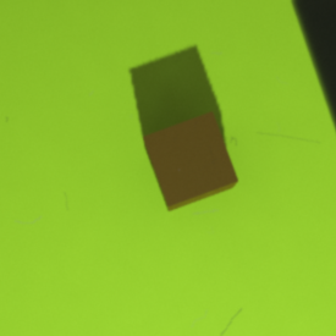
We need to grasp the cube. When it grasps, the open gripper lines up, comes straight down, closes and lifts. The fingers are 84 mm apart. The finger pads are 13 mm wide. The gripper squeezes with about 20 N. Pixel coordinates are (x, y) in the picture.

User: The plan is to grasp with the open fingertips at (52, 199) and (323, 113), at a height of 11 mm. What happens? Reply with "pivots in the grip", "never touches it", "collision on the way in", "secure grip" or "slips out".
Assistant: secure grip
